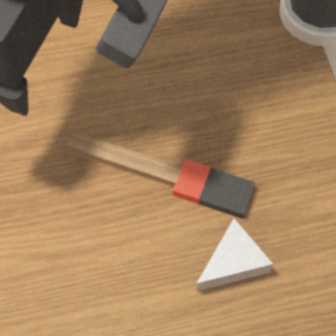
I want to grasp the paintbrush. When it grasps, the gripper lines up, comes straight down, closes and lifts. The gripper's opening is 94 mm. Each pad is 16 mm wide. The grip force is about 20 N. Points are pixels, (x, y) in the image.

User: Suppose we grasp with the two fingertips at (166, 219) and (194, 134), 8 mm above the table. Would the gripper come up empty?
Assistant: No.
